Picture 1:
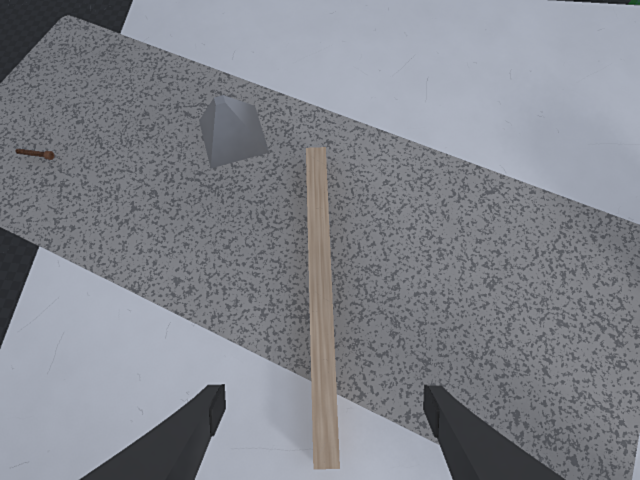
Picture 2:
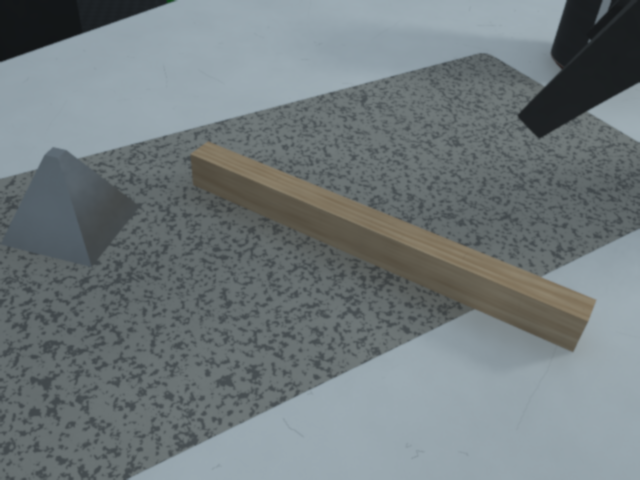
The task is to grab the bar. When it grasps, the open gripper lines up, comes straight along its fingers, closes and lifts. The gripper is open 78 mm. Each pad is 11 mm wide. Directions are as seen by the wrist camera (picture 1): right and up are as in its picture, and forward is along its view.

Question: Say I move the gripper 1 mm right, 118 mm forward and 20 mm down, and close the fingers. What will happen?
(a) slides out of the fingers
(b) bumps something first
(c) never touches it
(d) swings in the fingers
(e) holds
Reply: e

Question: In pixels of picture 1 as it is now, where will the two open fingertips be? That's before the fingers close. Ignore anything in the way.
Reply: (267, 356) and (378, 356)

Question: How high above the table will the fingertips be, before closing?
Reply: 7 mm
